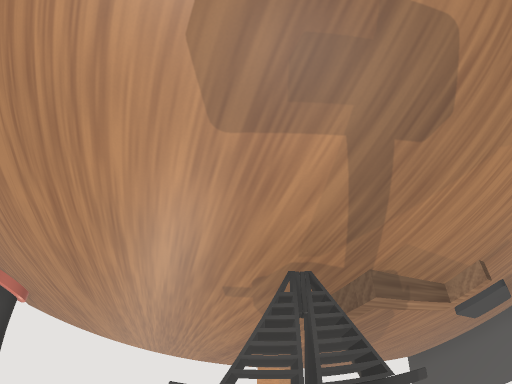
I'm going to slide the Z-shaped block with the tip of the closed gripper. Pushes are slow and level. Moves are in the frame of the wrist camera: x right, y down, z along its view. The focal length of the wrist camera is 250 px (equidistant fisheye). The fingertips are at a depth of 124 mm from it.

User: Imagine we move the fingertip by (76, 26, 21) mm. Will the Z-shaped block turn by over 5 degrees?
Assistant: No
